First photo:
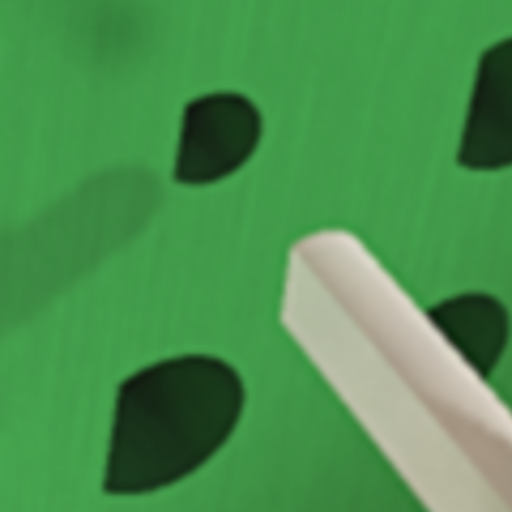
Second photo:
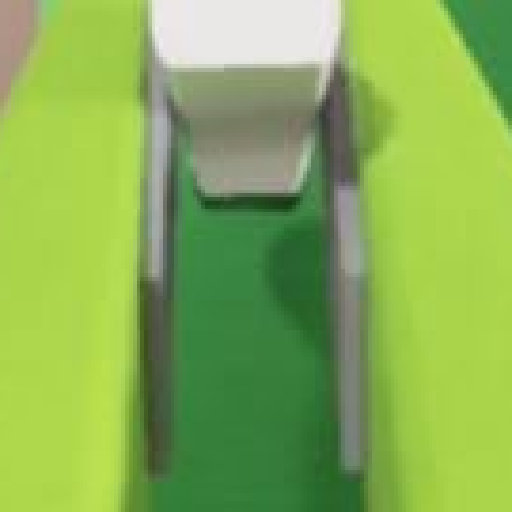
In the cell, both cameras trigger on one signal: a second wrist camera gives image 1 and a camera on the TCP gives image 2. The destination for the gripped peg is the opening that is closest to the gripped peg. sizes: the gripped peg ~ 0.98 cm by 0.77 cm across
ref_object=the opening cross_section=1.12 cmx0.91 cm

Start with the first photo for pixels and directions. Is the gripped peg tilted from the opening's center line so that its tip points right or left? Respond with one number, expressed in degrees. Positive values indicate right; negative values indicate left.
0
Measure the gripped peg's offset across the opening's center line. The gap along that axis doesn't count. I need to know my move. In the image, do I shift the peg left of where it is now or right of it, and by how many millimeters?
Right of it, 0.8 mm
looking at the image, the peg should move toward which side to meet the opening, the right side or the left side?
the right side
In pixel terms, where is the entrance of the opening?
(211, 139)
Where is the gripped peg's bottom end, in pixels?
(315, 277)
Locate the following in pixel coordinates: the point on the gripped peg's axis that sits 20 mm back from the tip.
(423, 407)
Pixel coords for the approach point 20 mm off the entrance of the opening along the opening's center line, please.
(297, 242)
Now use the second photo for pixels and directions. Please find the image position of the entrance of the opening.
(249, 175)
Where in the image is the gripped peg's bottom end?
(249, 161)
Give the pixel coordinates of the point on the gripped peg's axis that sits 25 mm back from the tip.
(248, 130)
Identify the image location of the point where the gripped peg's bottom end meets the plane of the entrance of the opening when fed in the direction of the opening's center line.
(250, 185)
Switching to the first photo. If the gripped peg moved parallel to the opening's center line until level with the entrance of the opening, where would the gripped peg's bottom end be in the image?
(201, 140)
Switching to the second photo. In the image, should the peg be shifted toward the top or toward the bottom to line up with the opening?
Toward the top
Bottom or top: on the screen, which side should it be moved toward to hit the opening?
top
